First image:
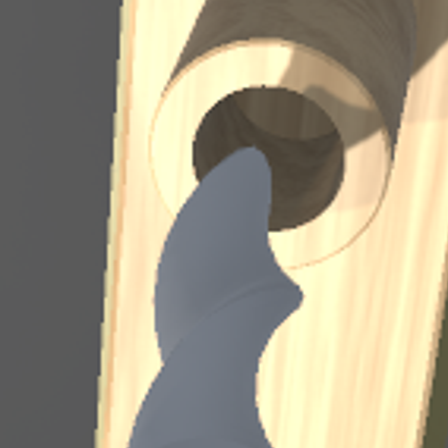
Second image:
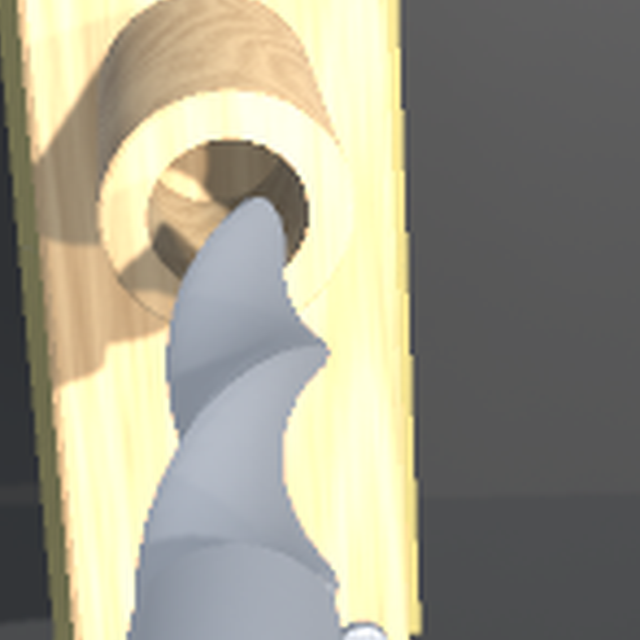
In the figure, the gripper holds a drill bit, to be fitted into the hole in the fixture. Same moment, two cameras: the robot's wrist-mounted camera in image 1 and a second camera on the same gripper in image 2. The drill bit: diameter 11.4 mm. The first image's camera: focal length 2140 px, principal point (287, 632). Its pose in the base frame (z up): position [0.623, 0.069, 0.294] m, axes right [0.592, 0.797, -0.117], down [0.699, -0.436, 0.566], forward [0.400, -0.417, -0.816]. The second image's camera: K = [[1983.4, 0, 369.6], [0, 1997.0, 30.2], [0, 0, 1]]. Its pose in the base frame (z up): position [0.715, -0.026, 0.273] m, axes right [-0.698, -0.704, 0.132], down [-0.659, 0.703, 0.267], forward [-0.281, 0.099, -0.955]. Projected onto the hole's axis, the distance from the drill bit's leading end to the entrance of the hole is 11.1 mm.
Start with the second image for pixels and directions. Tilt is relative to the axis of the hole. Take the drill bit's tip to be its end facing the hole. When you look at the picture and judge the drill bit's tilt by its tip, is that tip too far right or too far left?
The tip is too far right.
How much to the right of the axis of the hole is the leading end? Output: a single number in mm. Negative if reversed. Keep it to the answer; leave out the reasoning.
1
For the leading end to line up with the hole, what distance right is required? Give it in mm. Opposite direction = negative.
-1
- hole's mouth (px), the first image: (268, 160)
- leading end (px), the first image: (237, 210)
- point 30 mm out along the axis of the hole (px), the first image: (218, 313)
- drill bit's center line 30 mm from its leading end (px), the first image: (220, 379)
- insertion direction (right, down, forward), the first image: [0.12, -0.57, 0.82]
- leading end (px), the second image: (252, 266)
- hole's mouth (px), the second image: (228, 216)
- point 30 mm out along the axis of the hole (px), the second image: (256, 375)
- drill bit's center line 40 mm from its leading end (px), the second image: (239, 549)
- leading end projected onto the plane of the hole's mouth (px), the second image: (242, 214)
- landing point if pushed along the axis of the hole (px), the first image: (255, 159)
